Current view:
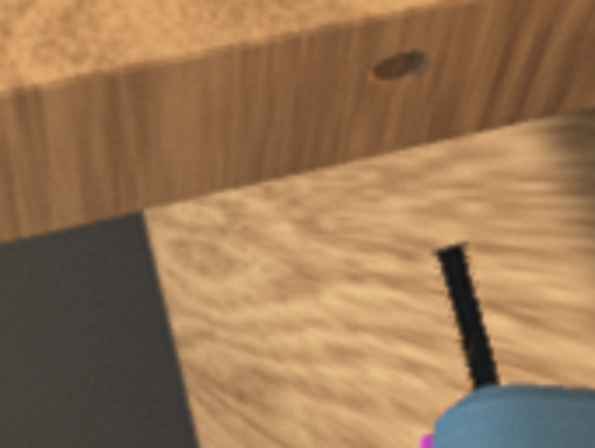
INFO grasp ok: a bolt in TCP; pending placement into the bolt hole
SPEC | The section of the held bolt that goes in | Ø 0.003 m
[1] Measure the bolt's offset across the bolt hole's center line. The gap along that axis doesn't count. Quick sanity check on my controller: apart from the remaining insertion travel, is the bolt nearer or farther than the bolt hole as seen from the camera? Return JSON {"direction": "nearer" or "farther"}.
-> {"direction": "farther"}
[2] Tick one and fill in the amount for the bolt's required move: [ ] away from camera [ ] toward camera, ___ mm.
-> Toward camera, 4.0 mm
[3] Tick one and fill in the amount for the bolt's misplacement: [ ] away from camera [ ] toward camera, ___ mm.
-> Away from camera, 4.0 mm
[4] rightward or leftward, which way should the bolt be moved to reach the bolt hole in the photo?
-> rightward
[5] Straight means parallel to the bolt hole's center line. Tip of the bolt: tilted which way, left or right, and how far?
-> 6° to the right
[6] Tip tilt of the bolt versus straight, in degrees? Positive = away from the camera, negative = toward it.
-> -19°
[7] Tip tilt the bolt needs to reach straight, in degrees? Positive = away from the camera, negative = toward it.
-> +19°
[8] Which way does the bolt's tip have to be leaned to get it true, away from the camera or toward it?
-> Away
